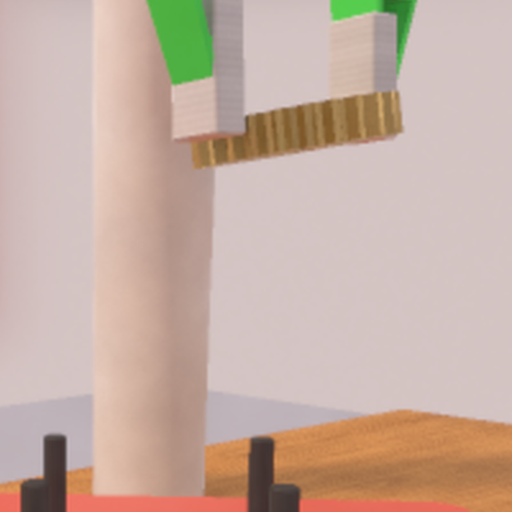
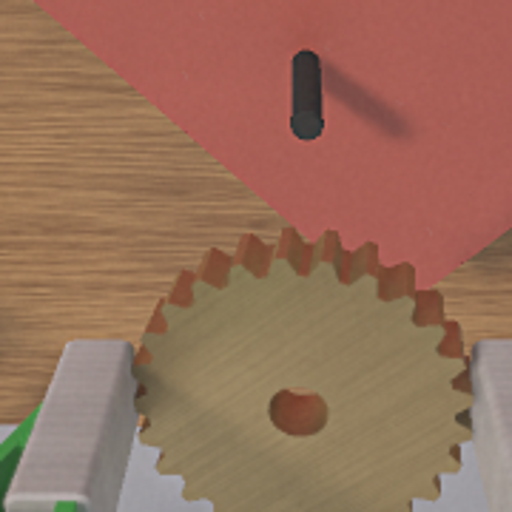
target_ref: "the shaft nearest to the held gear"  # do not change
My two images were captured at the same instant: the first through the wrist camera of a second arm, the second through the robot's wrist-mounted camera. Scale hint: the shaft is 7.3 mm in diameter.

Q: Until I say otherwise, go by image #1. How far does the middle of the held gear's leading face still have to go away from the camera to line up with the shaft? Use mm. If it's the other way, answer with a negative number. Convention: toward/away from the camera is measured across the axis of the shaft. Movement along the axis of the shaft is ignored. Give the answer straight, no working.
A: 0.7
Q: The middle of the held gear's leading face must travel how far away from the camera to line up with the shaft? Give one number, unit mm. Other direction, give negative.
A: 0.7
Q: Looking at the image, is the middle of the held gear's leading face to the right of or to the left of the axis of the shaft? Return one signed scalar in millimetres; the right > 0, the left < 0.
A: -0.8
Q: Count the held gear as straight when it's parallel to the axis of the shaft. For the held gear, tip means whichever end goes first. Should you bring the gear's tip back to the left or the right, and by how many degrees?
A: The left, 8.2°
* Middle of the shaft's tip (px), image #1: (285, 485)
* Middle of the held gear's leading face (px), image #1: (295, 151)
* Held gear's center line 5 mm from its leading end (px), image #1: (293, 129)
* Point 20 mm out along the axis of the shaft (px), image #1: (288, 405)
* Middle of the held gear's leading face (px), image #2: (304, 372)
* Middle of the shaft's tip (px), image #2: (307, 127)
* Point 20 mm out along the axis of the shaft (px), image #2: (308, 171)
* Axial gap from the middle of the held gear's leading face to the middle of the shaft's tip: 79.2 mm
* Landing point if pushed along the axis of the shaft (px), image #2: (302, 126)
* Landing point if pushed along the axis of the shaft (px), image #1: (281, 486)
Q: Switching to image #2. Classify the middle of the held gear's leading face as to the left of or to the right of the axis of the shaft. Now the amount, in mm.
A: Left, 1.0 mm
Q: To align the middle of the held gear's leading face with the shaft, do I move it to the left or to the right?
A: Right
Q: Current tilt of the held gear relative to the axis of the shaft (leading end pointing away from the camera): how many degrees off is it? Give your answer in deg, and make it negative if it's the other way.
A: 5.8
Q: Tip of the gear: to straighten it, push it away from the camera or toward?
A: Toward
